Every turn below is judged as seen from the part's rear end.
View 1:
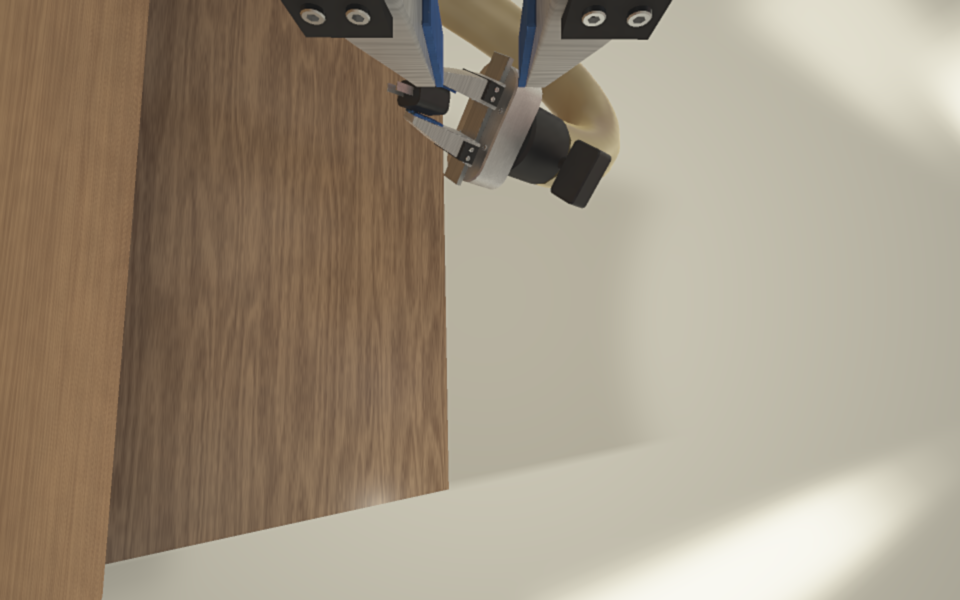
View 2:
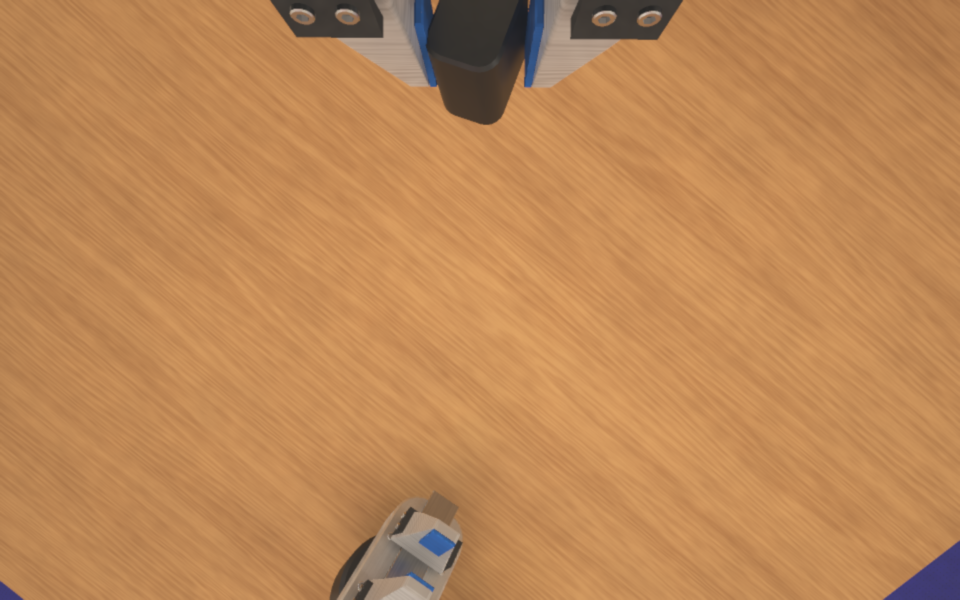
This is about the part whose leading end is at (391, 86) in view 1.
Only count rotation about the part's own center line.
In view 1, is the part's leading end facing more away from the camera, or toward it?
Toward

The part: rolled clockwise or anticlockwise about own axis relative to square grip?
Clockwise
